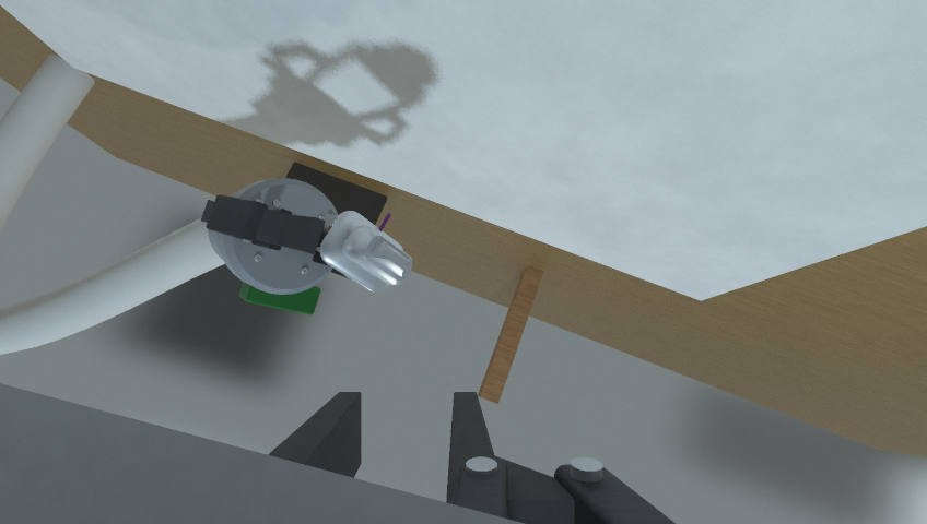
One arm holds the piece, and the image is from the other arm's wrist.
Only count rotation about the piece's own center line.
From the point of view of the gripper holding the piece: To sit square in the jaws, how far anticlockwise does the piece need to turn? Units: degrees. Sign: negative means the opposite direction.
-15
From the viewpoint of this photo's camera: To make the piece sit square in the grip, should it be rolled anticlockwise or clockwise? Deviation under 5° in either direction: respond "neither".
anticlockwise
